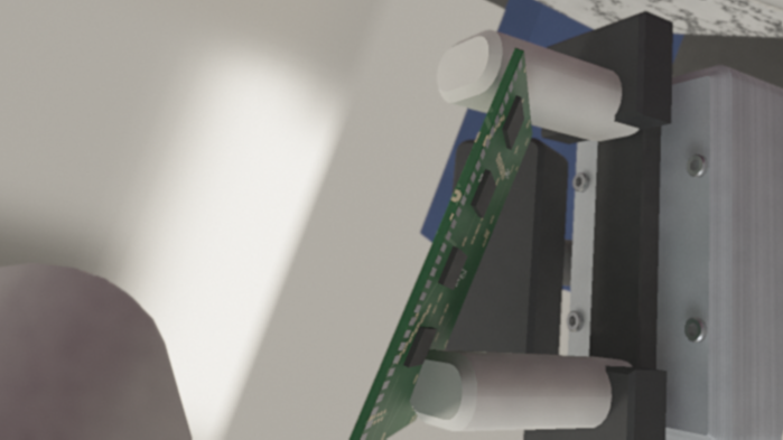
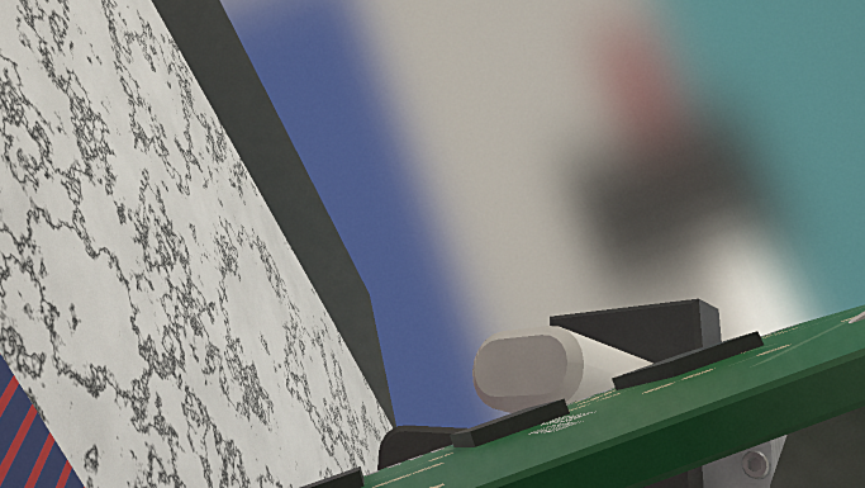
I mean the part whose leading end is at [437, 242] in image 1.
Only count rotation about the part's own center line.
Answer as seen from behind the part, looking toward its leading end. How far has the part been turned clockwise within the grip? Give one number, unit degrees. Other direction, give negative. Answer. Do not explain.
-18
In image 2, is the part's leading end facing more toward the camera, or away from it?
Away
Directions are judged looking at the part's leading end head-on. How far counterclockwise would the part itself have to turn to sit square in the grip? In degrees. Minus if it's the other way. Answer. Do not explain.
18
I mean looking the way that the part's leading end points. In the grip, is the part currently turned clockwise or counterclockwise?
Counterclockwise
